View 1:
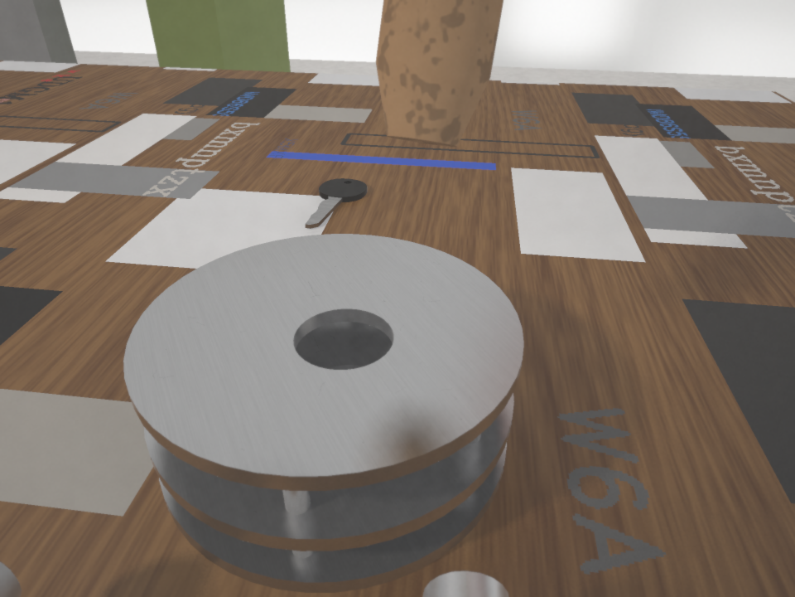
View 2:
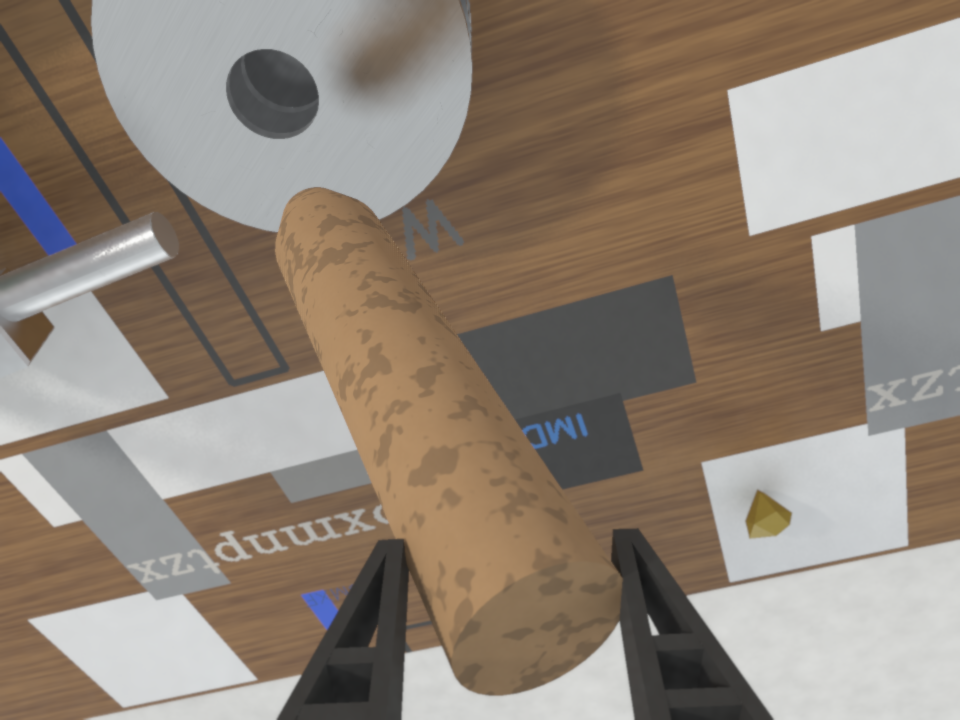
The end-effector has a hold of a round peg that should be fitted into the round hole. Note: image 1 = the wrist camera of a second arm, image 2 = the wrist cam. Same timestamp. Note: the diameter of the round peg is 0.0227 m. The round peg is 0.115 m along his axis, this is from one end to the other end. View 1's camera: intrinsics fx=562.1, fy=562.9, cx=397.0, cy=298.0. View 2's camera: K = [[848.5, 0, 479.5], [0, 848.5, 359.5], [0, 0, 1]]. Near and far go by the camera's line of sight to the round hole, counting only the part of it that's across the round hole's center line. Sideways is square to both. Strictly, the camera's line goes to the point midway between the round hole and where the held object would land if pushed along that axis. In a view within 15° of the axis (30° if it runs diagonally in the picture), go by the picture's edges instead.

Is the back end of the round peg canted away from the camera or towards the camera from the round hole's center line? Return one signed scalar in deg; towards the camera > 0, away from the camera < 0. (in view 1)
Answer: -20

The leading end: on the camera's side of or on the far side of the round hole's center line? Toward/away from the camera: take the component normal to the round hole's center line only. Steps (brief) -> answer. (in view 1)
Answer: View 1: leading end at (422, 141), round hole at (343, 337)
View 2: leading end at (315, 217), round hole at (272, 95)
Let g be the gap along the axis, d the offset away from view 1's camera, and s the offset to the right in view 1
s ≈ 17.1 mm
In view 1 it looks 38.4 mm out along the axis: 0.8 g + 0.6 d - 0.05 s = 38.4
In view 2 it looks 18.5 mm out along the axis: 0.4 g - 0.79 d + 0.46 s = 18.5
Solving: g = 42.9 mm, d = 8.3 mm
Answer: Far side
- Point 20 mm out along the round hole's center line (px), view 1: (339, 261)
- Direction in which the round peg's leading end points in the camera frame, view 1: [-0.14, 0.96, 0.23]
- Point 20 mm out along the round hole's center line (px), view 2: (257, 127)
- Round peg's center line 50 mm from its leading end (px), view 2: (381, 338)
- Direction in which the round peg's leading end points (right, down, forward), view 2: [-0.38, -0.55, 0.75]
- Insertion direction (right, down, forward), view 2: [-0.01, -0.61, 0.79]
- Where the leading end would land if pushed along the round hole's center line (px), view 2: (338, 138)
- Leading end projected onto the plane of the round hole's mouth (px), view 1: (415, 315)

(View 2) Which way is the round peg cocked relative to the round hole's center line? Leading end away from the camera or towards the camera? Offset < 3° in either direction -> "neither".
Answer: Away

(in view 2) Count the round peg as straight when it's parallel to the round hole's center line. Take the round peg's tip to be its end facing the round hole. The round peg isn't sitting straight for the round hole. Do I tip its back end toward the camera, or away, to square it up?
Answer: Away

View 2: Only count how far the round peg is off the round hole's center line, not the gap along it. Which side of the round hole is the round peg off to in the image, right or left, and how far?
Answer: Right, 18.8 mm

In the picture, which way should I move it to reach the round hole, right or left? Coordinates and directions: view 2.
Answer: left
